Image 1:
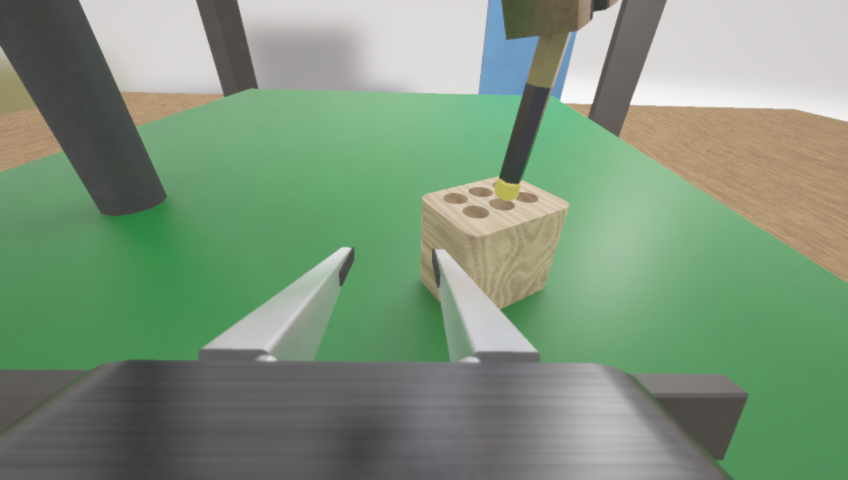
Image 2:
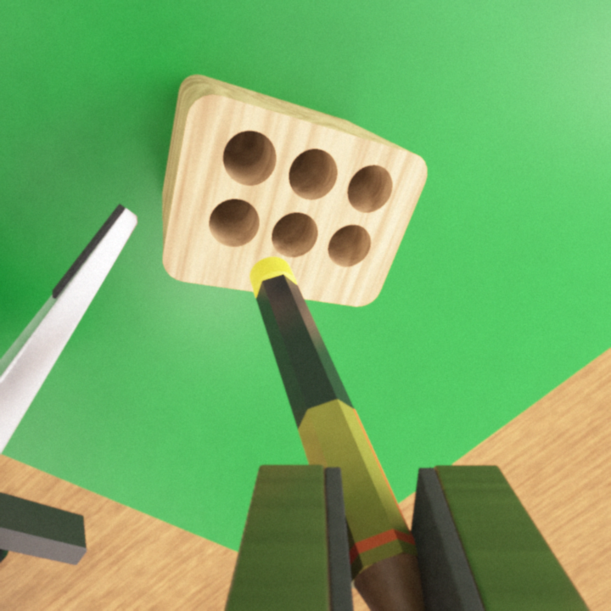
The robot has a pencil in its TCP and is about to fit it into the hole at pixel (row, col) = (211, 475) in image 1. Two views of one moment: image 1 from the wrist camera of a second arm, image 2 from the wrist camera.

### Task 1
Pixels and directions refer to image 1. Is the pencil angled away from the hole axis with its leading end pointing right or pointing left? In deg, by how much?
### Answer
Left, 6 deg
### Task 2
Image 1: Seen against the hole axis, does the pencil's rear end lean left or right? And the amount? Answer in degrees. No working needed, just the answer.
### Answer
Right, 6 deg
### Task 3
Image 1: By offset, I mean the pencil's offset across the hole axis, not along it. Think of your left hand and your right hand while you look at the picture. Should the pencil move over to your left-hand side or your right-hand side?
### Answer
It should move over to the left-hand side.
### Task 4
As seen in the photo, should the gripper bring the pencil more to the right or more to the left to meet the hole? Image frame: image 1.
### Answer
It should bring it more to the left.
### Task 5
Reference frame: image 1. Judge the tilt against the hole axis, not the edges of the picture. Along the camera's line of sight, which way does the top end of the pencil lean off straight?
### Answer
Toward the camera
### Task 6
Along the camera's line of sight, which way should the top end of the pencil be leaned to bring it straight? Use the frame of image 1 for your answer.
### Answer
Away from the camera
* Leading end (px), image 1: (505, 196)
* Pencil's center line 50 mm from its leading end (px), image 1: (541, 77)
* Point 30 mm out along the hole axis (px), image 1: (483, 150)
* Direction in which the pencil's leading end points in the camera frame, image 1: [-0.11, 0.78, 0.61]
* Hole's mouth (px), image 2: (234, 223)
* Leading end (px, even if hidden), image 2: (269, 272)
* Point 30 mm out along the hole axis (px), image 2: (254, 275)
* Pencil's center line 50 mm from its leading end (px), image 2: (330, 430)
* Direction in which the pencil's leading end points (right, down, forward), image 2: [-0.27, -0.60, 0.76]
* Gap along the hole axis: 9.6 mm
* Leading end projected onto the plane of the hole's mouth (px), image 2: (262, 257)
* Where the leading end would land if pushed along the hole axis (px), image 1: (501, 214)
